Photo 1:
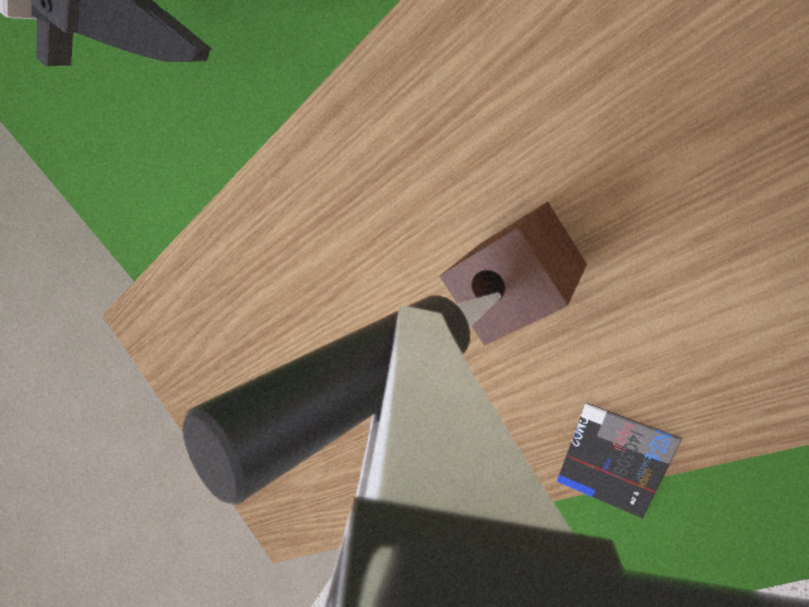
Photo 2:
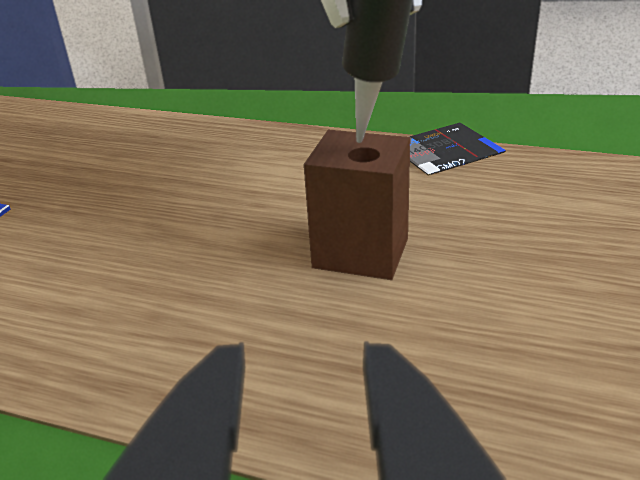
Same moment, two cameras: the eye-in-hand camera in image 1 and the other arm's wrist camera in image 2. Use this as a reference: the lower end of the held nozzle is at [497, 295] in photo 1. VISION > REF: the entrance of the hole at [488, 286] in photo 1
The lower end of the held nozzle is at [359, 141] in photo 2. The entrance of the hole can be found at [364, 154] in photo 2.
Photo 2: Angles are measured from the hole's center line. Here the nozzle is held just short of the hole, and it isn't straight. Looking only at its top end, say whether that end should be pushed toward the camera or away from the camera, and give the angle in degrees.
Away from the camera, 11°

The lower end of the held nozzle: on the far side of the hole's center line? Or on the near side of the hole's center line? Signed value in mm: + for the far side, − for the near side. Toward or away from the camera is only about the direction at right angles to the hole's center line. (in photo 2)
+4.0

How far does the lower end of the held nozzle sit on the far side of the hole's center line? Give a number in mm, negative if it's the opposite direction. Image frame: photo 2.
+4.0

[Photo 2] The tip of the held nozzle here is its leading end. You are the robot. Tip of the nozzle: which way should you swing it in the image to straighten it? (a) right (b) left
a

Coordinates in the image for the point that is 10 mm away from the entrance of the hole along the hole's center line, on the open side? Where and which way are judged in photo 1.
[477, 297]

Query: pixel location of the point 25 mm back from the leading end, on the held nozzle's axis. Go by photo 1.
[449, 323]

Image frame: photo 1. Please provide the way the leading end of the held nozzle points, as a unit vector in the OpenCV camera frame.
[0.64, -0.30, 0.71]

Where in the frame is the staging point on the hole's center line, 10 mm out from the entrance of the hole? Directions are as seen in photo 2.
[363, 127]

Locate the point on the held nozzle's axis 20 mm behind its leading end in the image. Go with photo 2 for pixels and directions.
[367, 90]

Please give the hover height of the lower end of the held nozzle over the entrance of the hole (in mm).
3.2

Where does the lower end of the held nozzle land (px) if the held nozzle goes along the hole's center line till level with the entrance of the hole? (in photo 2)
[359, 149]

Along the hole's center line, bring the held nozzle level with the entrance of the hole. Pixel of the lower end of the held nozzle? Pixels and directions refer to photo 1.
[500, 292]
